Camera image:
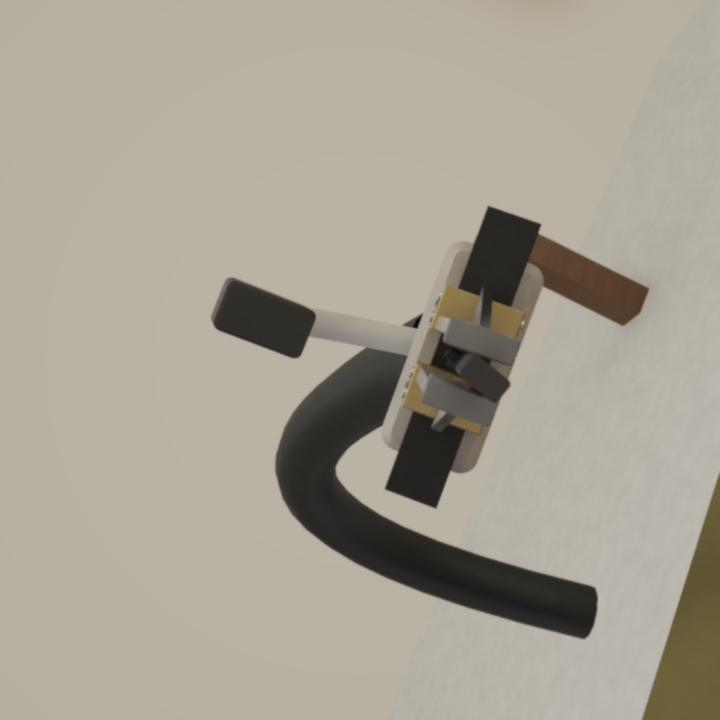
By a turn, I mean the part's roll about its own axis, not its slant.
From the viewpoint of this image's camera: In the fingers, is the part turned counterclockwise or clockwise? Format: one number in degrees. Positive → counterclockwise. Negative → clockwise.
-20
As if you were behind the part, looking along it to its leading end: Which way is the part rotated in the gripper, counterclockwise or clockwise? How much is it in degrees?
counterclockwise, 20 degrees
